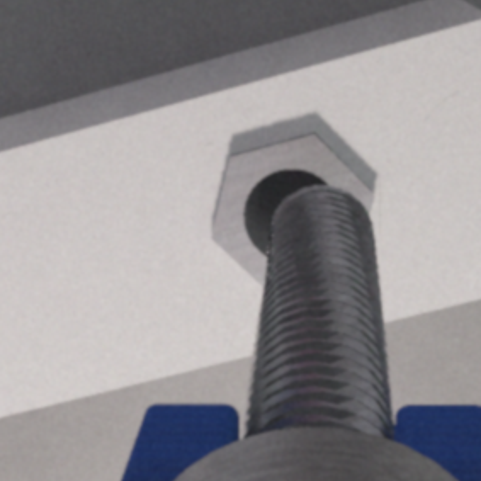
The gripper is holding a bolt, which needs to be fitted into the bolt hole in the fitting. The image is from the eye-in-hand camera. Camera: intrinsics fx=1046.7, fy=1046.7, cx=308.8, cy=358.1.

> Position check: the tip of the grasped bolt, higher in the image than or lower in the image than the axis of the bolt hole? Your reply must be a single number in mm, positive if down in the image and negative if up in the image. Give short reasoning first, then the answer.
Tip at (322,232), bolt hole at (292,217)
Gap along the axis ≈ 21.0 mm
Pushed straight in, it lands at (321,198)
Its miss has a component of 18.6 px up in the image
Scale that way ≈ 5.76 px/mm
Offset = 18.6 / 5.76 = 3.2 mm
Final answer: -3.2

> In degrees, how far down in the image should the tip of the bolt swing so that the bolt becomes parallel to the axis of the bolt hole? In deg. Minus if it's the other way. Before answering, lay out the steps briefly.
Tip at (322,232)
50 mm back along its center line: (319,401)
If it were straight, that would be at (323,361)
The difference has a component of 41.7 px down in the image
At about 8.49 px/mm, that's 41.7 / 8.49 = 4.9 mm
Its back end leans asin(4.9 / 50) = 6° that way, so its tip points up in the image
Final answer: +6

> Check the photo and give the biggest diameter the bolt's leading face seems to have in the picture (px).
96 px

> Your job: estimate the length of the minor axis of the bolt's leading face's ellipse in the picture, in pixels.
89 px

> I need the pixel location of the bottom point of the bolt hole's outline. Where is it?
(292,264)

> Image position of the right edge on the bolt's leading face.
(370,232)

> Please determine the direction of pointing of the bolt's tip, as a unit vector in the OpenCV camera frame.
[0.02, -0.47, 0.88]

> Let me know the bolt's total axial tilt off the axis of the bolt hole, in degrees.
6°
